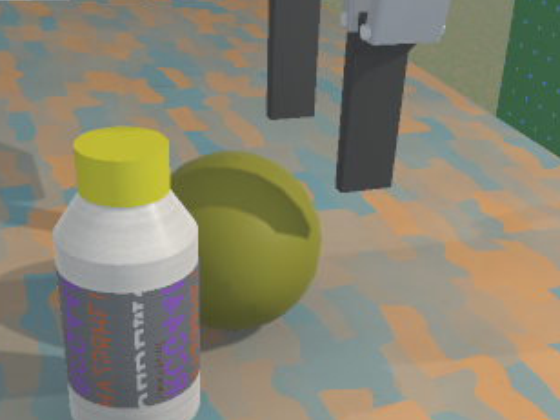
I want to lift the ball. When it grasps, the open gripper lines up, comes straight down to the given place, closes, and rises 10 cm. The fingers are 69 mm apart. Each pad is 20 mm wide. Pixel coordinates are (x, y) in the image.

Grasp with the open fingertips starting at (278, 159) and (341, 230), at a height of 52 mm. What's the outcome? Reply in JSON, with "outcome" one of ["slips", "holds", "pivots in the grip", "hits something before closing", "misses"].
{"outcome": "slips"}
